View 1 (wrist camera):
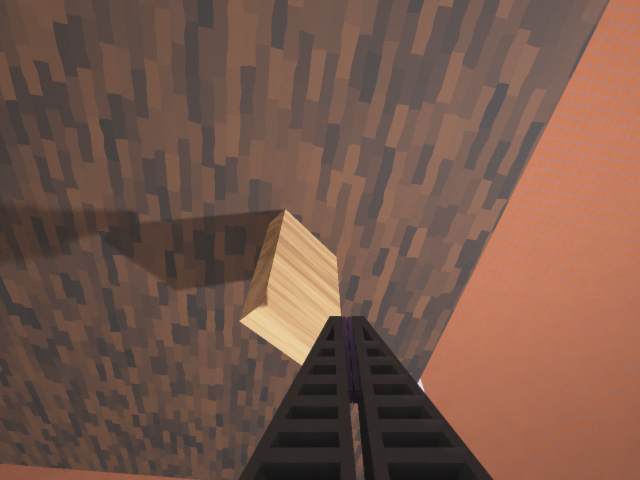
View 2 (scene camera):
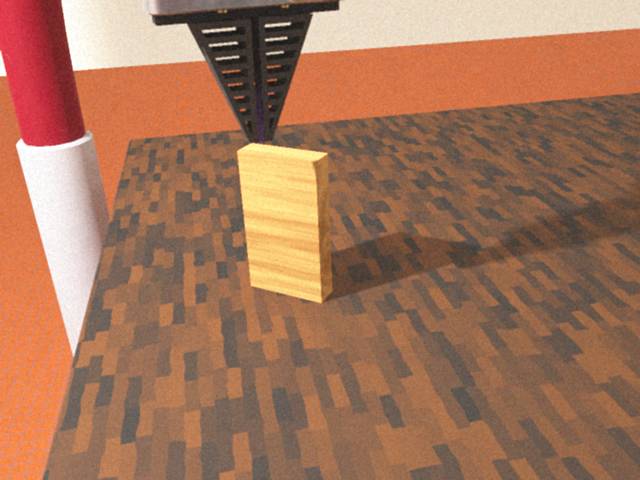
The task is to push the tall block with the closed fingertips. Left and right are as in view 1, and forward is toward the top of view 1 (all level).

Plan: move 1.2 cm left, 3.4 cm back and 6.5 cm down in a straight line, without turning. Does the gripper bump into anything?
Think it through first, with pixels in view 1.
Path of the gripper's tip: (346, 323) to (318, 287)
Height above the table: 13.1 cm to 6.5 cm
After 4.8 cm, a finger hits the tall block at (299, 330).
Answer: Yes.
